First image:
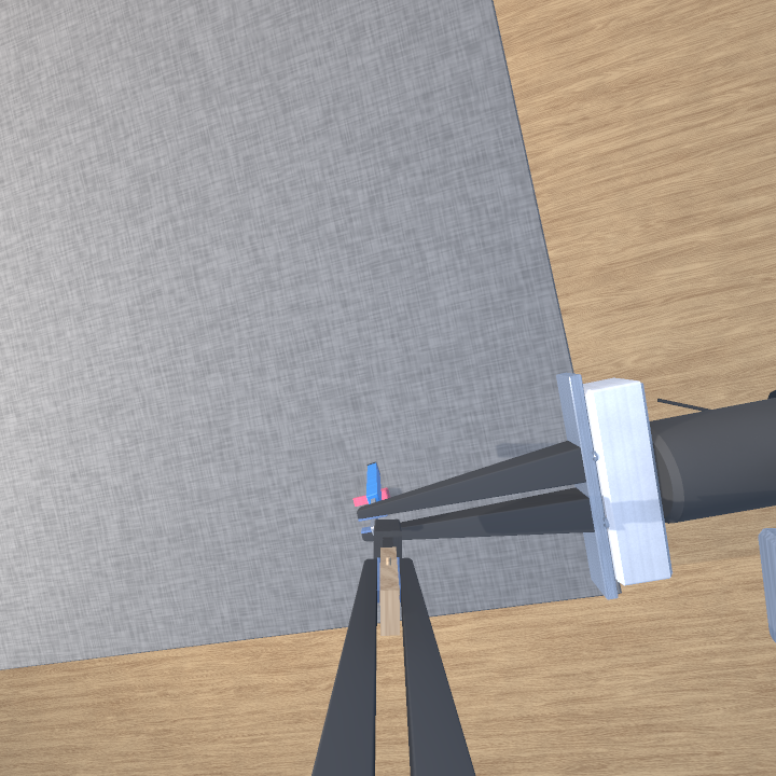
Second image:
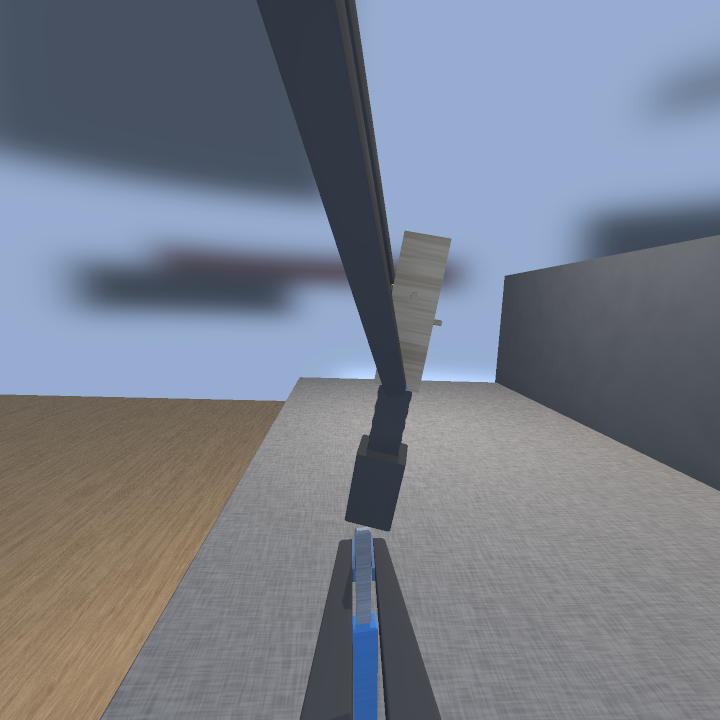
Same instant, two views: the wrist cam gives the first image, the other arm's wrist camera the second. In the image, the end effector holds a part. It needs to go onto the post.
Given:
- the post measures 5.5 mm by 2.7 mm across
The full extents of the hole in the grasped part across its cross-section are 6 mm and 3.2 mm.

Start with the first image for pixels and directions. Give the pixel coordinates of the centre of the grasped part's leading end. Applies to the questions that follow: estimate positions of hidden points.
(387, 535)
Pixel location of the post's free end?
(374, 532)
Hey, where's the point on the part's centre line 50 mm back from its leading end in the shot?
(388, 568)
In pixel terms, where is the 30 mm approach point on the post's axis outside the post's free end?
(375, 560)
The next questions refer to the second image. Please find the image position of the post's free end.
(362, 528)
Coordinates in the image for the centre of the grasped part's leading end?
(369, 514)
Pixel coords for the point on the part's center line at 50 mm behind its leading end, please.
(399, 372)
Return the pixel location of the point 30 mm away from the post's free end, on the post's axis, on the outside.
(361, 455)
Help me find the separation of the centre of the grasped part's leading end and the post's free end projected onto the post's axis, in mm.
11.9 mm
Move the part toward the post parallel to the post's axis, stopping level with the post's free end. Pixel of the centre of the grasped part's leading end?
(369, 542)
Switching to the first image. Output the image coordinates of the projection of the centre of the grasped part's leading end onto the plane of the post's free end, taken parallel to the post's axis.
(386, 525)
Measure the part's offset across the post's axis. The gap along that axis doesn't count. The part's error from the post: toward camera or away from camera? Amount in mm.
Toward camera, 3.2 mm.
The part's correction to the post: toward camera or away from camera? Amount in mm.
Away from camera, 3.2 mm.
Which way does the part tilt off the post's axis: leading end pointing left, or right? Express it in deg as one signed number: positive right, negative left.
1
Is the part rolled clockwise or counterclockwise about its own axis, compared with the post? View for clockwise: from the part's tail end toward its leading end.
Clockwise
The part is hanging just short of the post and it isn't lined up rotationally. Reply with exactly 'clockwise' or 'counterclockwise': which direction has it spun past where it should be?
clockwise
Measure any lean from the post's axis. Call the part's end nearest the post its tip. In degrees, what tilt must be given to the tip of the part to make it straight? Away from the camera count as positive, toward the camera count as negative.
-10°
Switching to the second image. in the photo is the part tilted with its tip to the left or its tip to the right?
left
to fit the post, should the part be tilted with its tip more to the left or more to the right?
right
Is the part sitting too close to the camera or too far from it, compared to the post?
Too close
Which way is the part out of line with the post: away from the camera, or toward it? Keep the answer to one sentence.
It is out of line toward the camera.
